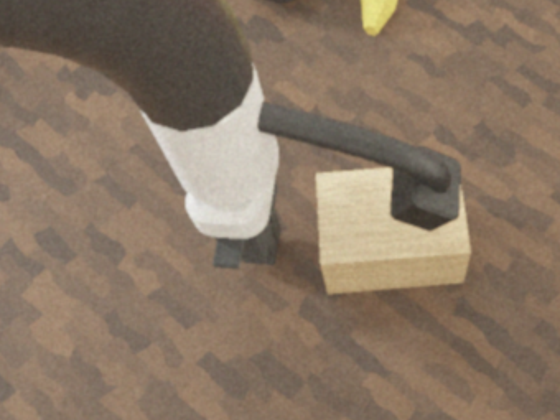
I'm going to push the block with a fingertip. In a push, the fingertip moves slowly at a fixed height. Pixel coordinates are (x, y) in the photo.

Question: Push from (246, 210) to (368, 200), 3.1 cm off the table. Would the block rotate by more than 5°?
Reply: Yes
